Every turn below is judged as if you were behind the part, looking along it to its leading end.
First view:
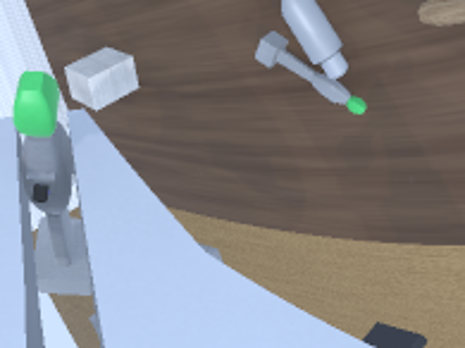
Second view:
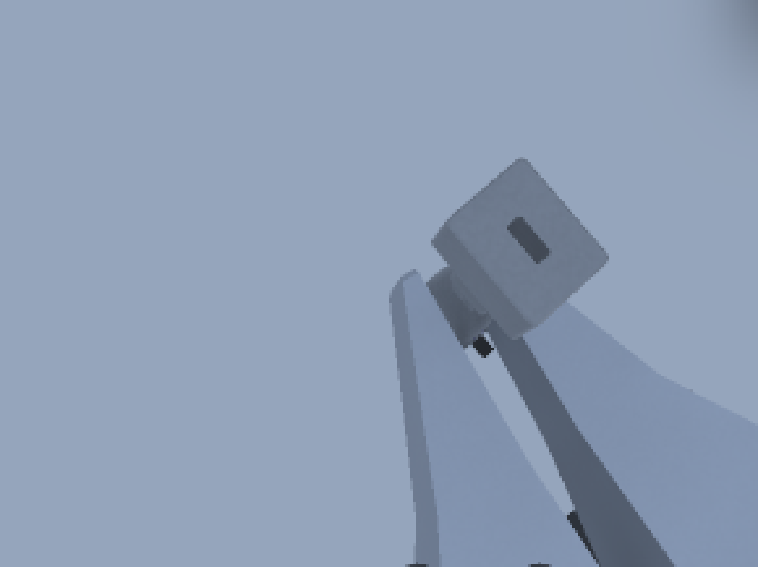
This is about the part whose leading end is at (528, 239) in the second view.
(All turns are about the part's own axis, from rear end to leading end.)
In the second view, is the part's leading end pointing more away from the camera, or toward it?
Toward
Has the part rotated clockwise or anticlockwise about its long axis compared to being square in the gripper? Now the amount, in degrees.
11.2 degrees clockwise
